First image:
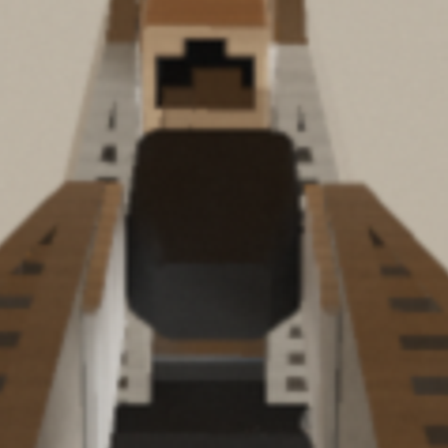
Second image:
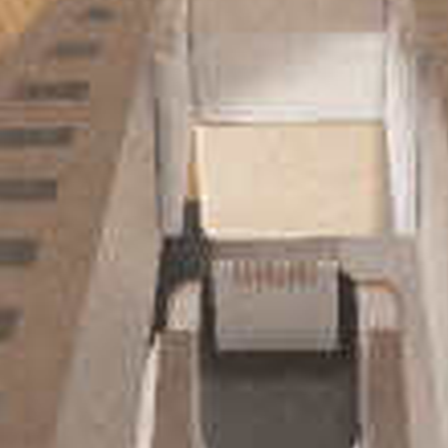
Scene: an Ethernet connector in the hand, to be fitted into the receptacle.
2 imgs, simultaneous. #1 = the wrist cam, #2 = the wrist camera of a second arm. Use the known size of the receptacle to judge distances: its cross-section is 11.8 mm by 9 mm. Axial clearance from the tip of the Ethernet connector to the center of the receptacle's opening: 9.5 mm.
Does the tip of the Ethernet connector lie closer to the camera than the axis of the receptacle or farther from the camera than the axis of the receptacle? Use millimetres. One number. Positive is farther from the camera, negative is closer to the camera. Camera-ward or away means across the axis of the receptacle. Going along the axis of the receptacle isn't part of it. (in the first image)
0.0

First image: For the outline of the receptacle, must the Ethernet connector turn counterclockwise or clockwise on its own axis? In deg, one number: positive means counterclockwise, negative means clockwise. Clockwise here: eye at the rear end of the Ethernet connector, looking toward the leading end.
0

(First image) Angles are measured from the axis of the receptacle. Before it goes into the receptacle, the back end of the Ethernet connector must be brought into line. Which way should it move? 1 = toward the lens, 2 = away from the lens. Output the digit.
1

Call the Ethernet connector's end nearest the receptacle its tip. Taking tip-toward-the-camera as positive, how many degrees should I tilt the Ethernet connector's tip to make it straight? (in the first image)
-3 degrees

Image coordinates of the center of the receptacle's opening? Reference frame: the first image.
(204, 82)

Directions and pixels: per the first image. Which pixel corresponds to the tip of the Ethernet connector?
(217, 115)

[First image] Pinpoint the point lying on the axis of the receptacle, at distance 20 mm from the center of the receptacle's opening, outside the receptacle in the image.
(201, 154)

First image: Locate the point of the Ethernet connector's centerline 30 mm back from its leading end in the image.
(213, 264)

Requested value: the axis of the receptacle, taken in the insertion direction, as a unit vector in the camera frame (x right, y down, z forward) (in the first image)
[0.00, -0.25, 0.97]

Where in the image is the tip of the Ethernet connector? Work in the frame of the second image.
(275, 226)

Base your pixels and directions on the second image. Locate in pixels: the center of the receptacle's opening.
(291, 165)

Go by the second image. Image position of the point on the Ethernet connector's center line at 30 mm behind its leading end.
(280, 403)

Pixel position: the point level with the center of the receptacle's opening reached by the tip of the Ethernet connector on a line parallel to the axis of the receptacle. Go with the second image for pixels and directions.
(273, 165)

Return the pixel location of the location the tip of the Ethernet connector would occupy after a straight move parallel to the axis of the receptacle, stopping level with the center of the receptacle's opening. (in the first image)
(218, 83)
